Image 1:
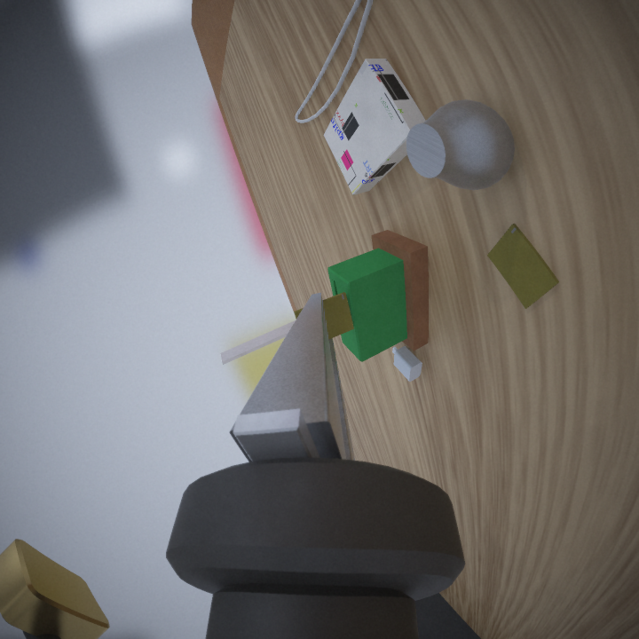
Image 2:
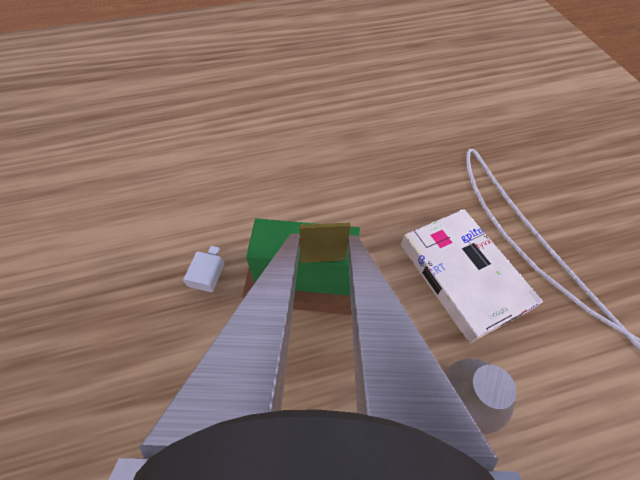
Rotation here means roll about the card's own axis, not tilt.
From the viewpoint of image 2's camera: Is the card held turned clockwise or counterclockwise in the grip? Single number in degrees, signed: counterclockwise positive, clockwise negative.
+6

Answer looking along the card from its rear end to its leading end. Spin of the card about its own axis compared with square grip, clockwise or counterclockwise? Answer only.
Counterclockwise

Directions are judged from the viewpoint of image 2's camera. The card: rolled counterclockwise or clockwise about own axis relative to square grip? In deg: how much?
Counterclockwise, 6°
